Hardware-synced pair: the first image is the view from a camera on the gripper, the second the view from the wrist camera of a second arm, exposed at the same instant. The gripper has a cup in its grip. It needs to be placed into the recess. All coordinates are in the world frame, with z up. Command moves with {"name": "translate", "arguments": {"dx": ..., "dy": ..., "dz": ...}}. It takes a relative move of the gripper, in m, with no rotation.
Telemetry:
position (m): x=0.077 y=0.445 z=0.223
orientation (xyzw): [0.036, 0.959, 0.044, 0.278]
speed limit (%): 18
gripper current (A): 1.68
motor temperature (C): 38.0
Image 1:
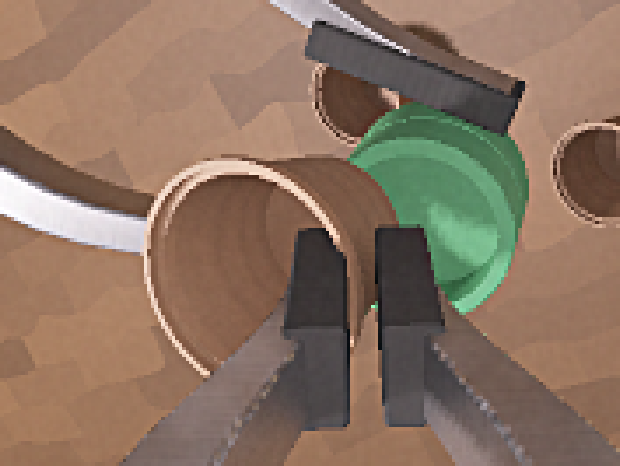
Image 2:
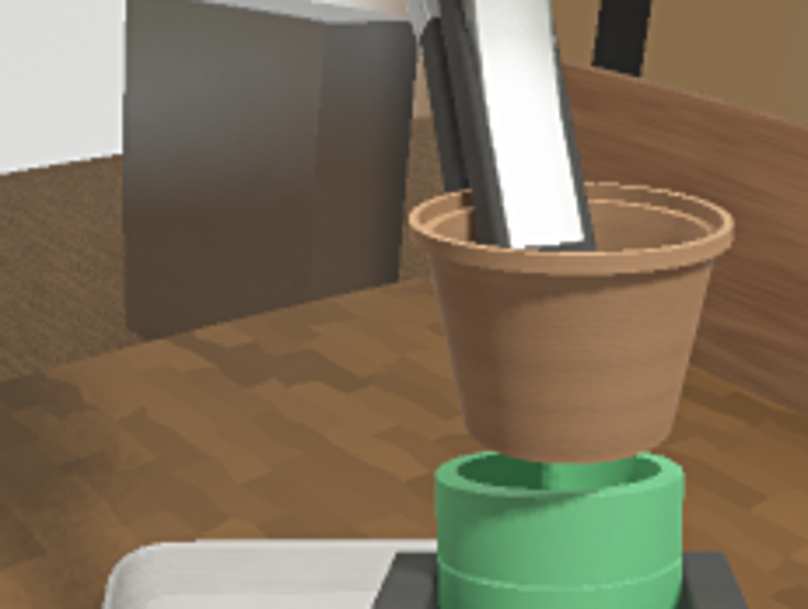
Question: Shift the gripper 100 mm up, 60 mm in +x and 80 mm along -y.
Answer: {"name": "translate", "arguments": {"dx": 0.060, "dy": -0.080, "dz": 0.100}}
